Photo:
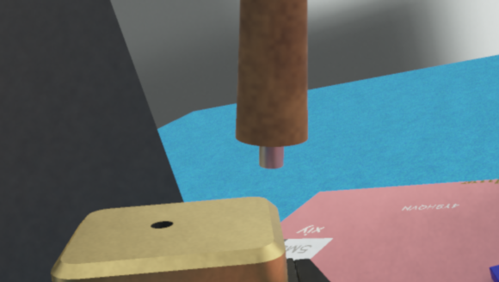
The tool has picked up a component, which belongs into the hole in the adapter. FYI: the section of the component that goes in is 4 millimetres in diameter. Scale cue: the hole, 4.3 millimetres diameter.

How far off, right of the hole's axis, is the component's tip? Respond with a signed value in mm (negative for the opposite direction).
19.8
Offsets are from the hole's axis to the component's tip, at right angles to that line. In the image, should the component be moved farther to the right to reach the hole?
No
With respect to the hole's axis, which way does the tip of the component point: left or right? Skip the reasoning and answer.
left
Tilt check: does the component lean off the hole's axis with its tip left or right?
left
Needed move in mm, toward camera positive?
-15.5 mm
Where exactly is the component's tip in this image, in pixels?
(271, 165)
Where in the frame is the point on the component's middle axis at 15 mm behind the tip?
(272, 72)
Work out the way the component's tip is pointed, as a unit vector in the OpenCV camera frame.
[-0.01, 0.94, 0.35]
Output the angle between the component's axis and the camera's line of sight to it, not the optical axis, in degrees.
72.8
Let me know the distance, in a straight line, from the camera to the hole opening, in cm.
13.1 cm
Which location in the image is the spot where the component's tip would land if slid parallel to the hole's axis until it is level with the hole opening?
(276, 242)
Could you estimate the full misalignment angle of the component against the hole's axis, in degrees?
5.7
